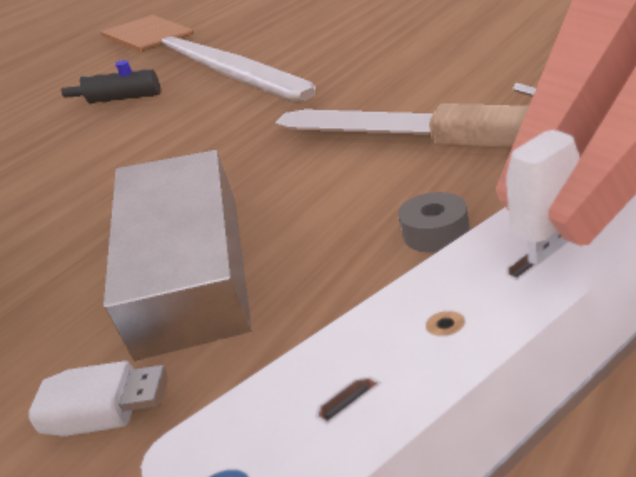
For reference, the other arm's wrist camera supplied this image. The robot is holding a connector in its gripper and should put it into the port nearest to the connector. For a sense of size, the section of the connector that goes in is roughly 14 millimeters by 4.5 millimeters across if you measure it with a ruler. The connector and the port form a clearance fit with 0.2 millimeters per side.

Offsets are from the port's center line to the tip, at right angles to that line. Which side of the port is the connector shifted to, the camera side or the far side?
The camera side, 6.6 mm.
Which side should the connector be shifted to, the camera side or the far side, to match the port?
The far side, 6.6 mm.
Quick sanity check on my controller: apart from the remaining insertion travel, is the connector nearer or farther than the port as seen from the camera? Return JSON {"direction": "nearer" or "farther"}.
{"direction": "nearer"}
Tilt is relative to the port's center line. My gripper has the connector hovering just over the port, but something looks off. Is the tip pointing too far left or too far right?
Too far left.
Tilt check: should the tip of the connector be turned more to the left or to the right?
right
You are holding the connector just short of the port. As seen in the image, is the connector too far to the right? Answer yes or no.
Yes
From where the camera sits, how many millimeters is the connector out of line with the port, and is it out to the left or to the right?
5.6 mm, to the right
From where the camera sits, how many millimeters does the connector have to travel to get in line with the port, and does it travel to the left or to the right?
5.6 mm, to the left
